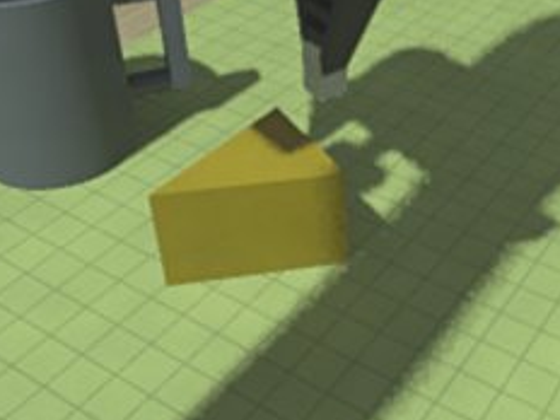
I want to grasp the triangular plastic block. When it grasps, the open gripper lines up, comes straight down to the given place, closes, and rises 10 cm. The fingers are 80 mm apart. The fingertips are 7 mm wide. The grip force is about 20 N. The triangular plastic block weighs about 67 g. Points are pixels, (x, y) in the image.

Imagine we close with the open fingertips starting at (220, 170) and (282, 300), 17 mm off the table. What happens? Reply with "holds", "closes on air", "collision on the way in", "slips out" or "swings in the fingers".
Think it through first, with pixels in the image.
Way in: clear.
The fingers overlap it by 28 mm from their tips.
Width at the pads: 30 mm
Once gripped, the pads press on it about 20° from head-on.
Weight: about 67 g
Center of mass: (263, 202), 8 mm horizontally from the middle of where it's gripped
The pads can hold that.
Answer: holds
